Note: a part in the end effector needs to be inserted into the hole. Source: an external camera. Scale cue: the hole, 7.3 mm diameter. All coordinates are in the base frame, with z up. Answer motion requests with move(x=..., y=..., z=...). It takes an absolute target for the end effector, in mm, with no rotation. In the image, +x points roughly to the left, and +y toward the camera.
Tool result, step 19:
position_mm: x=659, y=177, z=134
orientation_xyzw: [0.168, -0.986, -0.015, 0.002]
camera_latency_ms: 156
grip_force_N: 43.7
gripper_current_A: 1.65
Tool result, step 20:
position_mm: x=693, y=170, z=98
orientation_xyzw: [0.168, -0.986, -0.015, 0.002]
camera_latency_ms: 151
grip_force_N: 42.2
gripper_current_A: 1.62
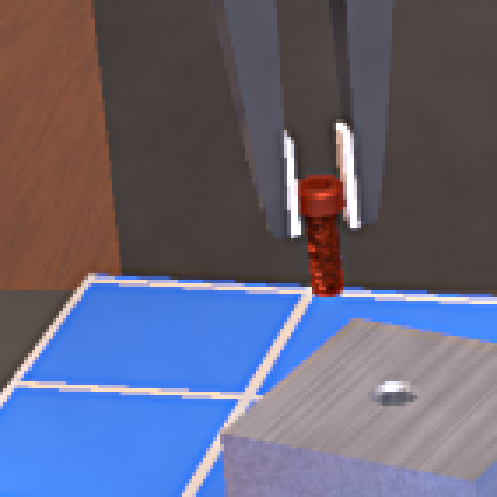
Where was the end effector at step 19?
x=659, y=177, z=134
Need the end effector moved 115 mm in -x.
move(x=578, y=170, z=98)
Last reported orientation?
[0.168, -0.986, -0.015, 0.002]
